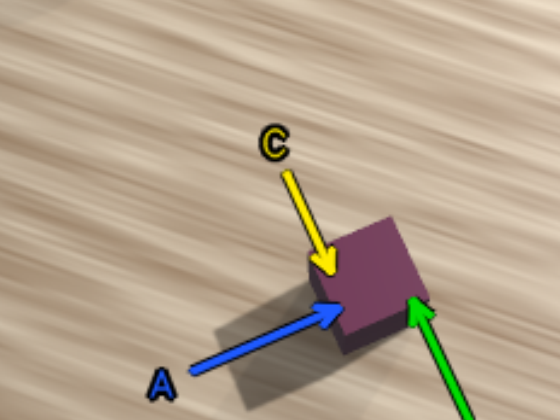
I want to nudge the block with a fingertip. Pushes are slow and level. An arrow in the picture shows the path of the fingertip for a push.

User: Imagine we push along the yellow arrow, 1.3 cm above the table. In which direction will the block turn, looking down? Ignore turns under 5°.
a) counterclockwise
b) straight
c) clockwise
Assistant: a
